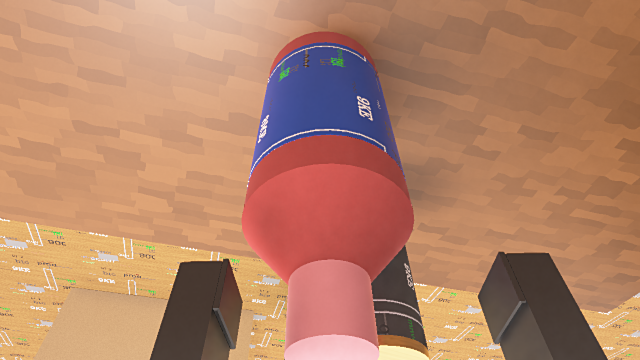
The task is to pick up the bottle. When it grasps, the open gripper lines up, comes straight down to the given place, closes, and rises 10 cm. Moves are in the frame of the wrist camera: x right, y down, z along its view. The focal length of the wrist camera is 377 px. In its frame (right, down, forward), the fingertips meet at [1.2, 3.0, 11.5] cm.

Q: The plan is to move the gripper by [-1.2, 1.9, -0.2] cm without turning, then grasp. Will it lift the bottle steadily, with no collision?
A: Yes

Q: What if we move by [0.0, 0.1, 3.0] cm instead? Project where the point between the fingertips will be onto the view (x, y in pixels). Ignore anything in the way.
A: [352, 260]

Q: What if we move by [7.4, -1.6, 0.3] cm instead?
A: [597, 223]

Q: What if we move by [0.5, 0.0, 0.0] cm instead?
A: [378, 278]

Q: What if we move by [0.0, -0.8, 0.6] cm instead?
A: [359, 249]
